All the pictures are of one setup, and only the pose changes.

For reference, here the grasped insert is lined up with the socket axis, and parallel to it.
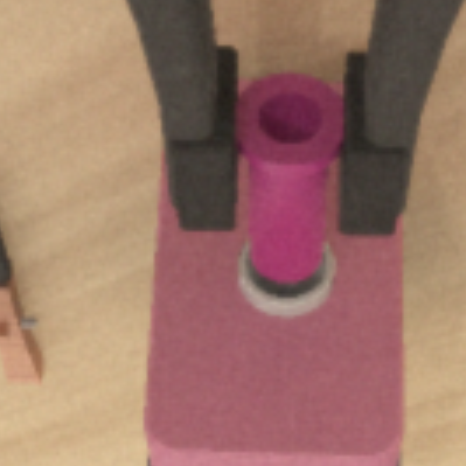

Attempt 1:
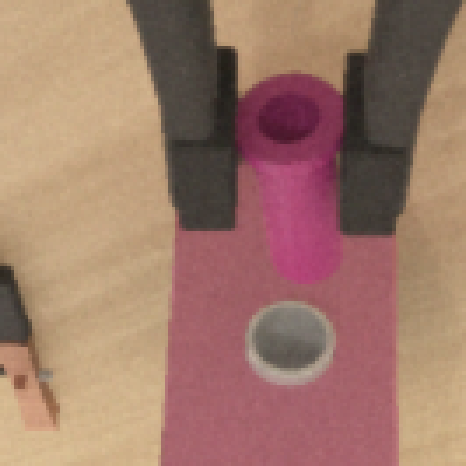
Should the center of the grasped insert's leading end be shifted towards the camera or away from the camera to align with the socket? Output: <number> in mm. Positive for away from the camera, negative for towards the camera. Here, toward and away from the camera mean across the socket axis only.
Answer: -1.8
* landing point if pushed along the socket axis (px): [303, 328]

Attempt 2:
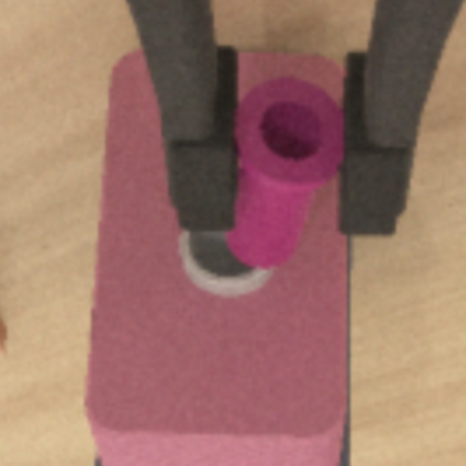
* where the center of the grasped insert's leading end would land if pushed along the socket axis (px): [262, 241]

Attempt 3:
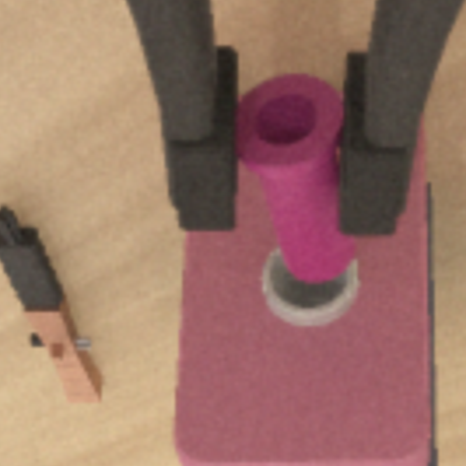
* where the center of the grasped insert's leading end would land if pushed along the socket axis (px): [321, 272]

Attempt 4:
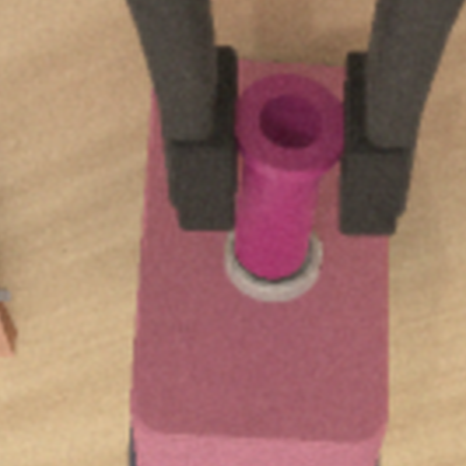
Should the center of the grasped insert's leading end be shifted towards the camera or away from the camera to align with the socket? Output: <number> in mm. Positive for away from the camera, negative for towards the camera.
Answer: 1.5
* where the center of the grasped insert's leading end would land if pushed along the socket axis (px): [269, 257]

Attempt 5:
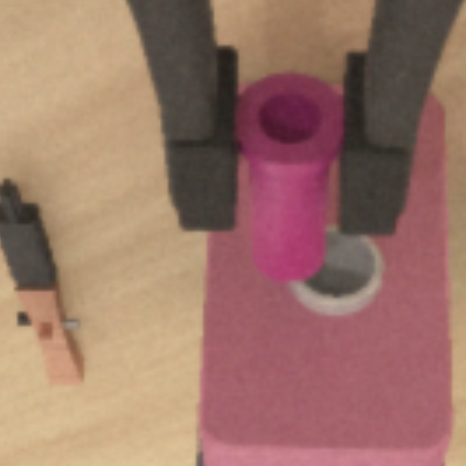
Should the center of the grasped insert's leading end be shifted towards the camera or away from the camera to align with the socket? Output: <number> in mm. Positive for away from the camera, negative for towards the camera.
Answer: 2.8
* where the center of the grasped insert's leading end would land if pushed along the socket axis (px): [288, 277]

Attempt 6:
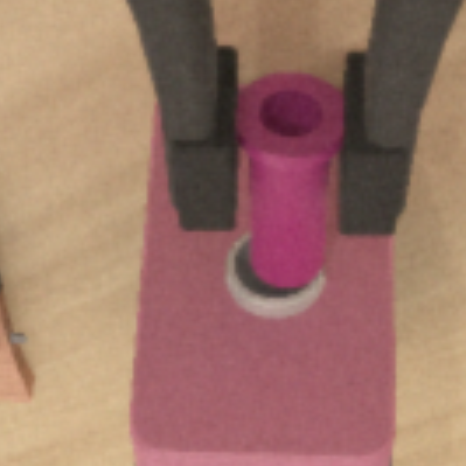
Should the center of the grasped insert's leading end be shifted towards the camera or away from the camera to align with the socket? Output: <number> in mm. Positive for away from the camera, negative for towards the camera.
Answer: -0.8
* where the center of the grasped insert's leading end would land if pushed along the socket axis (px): [287, 260]

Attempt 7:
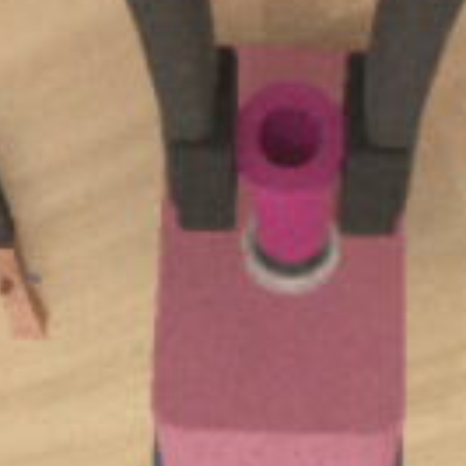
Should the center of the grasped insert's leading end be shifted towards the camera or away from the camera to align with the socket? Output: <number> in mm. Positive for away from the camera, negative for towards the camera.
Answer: 0.0
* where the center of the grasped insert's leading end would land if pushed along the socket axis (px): [290, 240]
